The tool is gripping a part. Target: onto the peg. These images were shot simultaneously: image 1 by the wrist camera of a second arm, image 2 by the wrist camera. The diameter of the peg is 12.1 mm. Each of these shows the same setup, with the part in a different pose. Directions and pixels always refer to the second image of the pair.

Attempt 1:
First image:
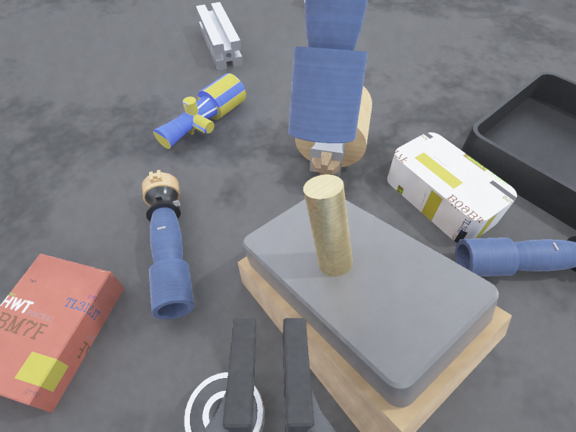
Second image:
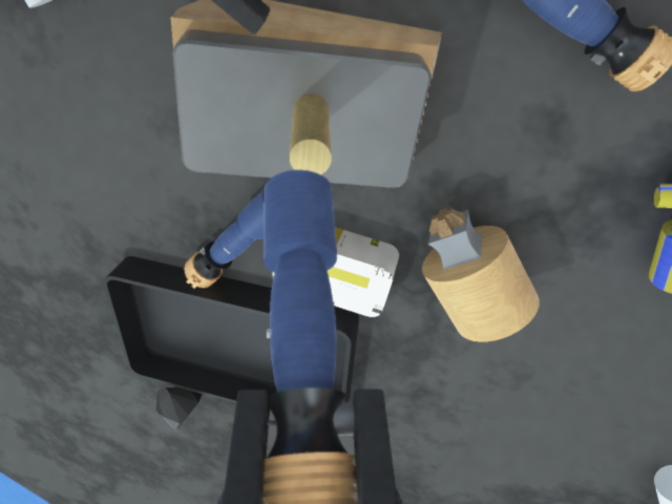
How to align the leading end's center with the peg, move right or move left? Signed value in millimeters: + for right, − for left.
3.1
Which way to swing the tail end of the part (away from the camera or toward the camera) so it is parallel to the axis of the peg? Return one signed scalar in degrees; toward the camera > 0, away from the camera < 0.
21.9
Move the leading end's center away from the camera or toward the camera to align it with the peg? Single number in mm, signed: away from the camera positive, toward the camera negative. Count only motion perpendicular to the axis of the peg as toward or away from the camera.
0.3
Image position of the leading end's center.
[298, 190]

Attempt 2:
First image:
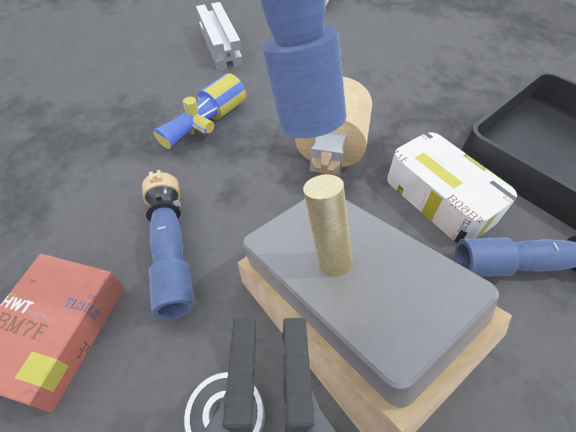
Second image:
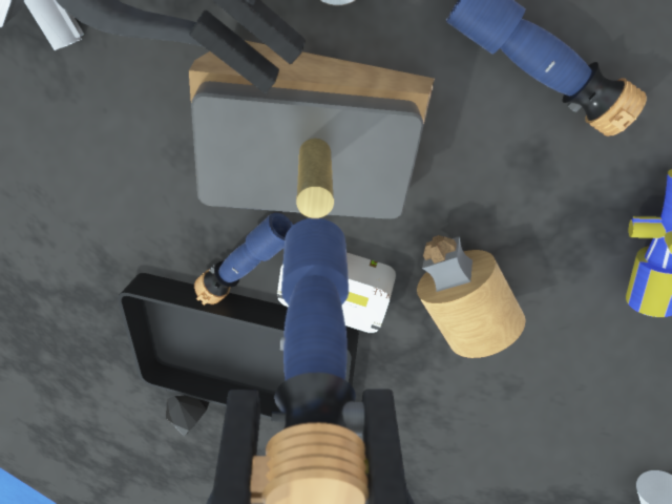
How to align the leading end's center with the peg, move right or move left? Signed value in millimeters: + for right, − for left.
0.0
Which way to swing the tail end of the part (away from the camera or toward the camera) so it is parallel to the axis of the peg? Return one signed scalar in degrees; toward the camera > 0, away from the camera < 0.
0.0
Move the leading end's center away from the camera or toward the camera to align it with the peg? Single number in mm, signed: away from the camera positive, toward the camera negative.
0.0
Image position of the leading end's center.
[315, 242]
